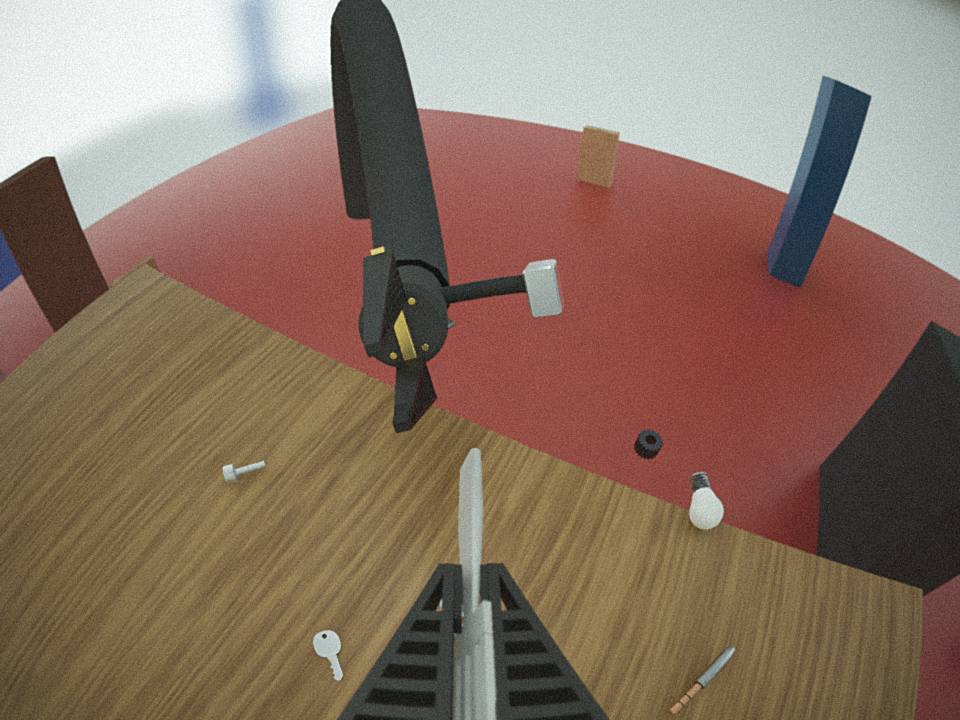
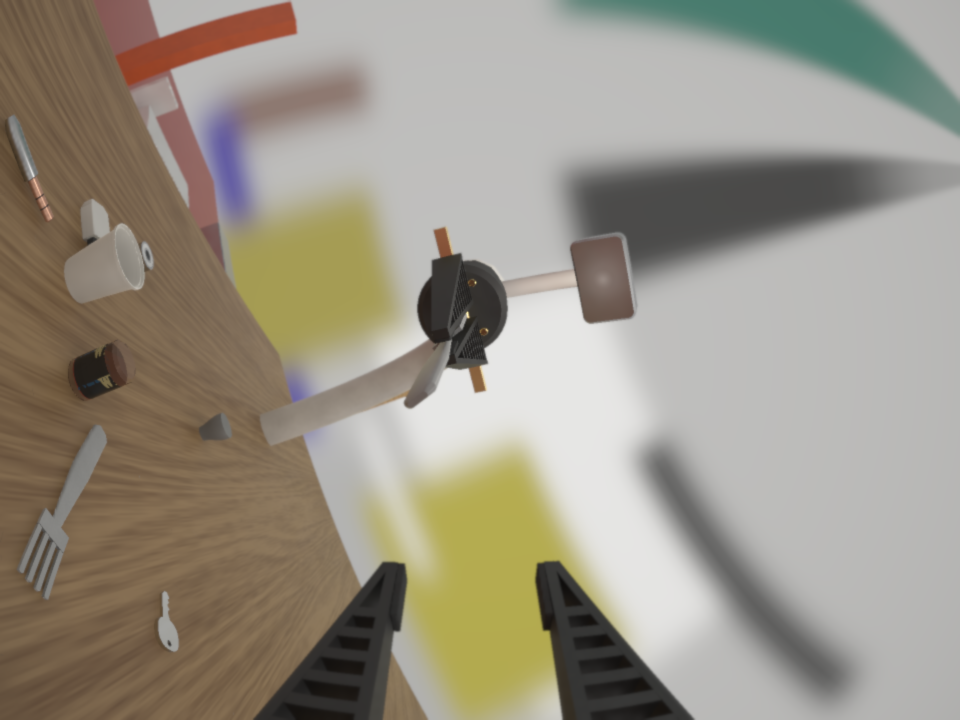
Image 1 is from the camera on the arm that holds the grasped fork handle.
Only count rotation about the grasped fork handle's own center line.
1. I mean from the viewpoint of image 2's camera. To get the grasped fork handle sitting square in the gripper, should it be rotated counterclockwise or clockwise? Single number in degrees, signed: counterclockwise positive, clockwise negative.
-25
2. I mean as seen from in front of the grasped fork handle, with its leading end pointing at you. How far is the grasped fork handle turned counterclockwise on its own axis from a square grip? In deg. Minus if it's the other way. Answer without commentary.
25
